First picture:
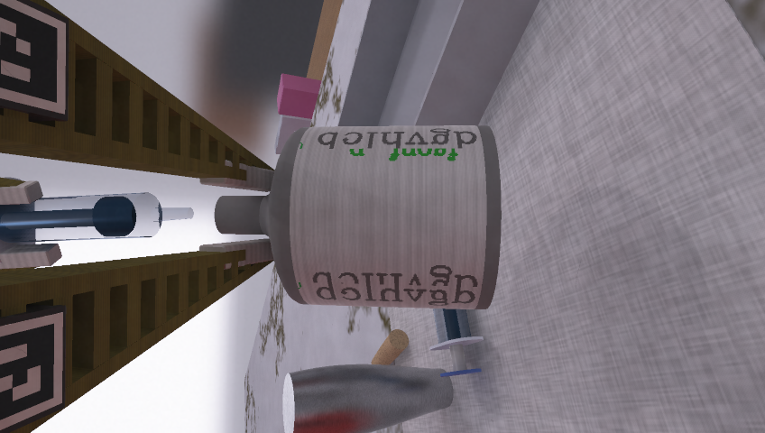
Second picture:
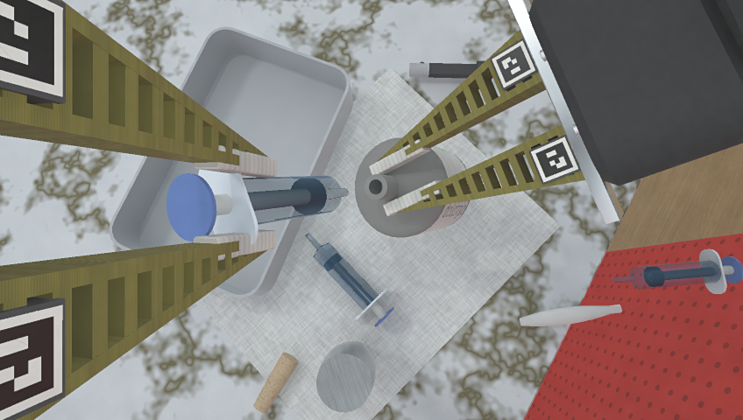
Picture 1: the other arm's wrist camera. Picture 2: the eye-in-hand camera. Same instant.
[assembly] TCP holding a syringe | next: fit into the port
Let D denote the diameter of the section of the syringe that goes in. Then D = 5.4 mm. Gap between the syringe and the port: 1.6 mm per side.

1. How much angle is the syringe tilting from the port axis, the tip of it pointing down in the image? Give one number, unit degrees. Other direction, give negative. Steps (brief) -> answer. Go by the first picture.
Tip at (190, 213)
50 mm back along its center line: (76, 218)
If it were straight, that would be at (73, 212)
The difference has a component of 6.1 px down in the image
At about 2.44 px/mm, that's 6.1 / 2.44 = 2.5 mm
Its tail end leans asin(2.5 / 50) = 3° that way, so its tip points up in the image
=> -3

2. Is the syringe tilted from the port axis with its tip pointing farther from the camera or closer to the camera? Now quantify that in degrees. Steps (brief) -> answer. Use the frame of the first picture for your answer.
Tip at (190, 213)
50 mm back along its center line: (76, 218)
If it were straight, that would be at (73, 212)
The difference has a component of 3.0 px farther from the camera
At about 2.02 px/mm, that's 3.0 / 2.02 = 1.5 mm
Its tail end leans asin(1.5 / 50) = 2° that way, so its tip points closer to the camera
=> closer, 2°

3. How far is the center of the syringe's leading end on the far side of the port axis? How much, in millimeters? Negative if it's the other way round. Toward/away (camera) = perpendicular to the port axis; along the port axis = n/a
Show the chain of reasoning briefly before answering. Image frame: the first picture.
The first picture: tip at (190, 213), port at (223, 214)
The second picture: tip at (345, 192), port at (375, 186)
Let g be the gap along the axis, d the offset away from the first picture's camera, and s the offset downward in the first picture
s ≈ -0.5 mm
In the first picture it looks 12.3 mm out along the axis: 0.9 g - 0.44 d = 12.3
In the second picture it looks 16.0 mm out along the axis: 0.45 g + 0.82 d - 0.37 s = 16.0
Solving: g = 18.2 mm, d = 9.3 mm
=> 9.3
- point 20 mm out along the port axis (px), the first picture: (172, 214)
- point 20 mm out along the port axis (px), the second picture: (358, 186)
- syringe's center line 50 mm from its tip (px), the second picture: (283, 198)
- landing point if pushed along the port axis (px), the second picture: (361, 192)
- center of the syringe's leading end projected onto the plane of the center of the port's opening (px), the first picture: (235, 213)

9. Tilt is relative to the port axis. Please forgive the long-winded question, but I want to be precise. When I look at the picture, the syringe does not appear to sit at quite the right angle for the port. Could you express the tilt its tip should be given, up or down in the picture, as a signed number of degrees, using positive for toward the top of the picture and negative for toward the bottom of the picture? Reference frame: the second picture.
-3°

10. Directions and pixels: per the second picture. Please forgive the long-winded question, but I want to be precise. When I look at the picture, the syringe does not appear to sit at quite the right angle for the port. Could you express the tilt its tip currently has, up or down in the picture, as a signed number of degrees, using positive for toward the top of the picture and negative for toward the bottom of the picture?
+3°
